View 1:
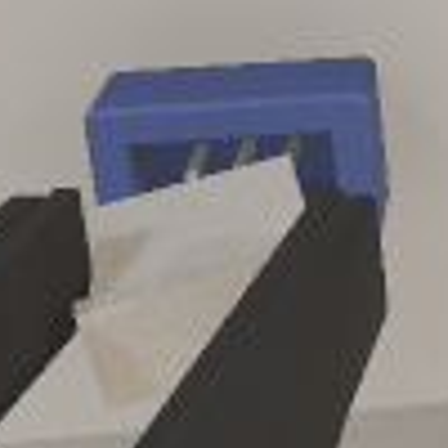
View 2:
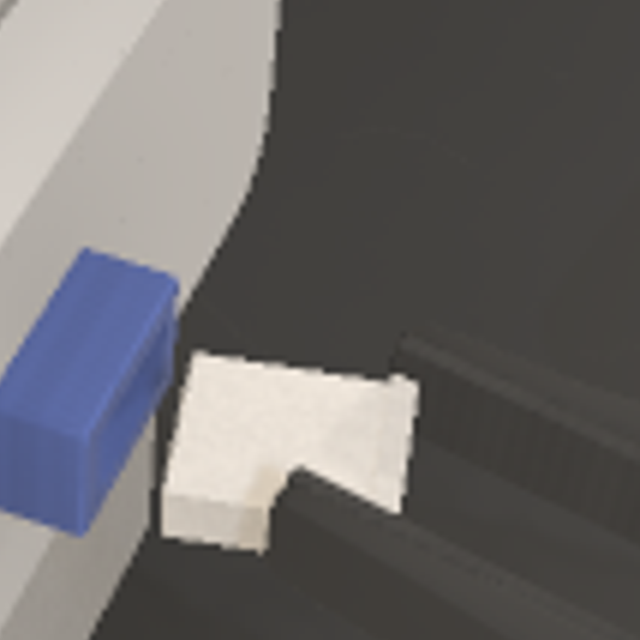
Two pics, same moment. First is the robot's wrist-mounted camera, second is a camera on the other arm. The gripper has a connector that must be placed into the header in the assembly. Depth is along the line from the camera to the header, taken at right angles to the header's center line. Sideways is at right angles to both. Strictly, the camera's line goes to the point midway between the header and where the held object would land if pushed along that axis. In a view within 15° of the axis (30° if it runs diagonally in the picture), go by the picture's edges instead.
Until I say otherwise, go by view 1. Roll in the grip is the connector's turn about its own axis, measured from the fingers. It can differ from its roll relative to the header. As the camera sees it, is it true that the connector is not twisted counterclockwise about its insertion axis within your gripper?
No

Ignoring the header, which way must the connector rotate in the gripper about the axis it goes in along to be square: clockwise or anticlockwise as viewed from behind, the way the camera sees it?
clockwise

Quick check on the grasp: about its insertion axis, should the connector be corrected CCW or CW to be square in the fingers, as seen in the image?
CW

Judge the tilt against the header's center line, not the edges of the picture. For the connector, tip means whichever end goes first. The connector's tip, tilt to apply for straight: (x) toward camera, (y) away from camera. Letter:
x

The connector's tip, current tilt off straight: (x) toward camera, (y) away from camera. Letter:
y

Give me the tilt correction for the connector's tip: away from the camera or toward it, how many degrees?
Toward the camera, 6°

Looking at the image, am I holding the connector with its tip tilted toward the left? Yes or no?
Yes

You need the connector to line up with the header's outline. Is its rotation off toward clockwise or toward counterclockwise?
It's off toward counterclockwise.

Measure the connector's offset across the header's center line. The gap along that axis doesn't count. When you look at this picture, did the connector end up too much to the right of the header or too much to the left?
left

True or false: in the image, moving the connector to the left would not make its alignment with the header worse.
False

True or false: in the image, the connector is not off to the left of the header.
False

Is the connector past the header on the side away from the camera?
Yes

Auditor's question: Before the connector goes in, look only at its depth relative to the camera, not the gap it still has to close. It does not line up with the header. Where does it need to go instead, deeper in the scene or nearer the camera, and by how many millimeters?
Nearer the camera, 1 mm

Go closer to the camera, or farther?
Closer.
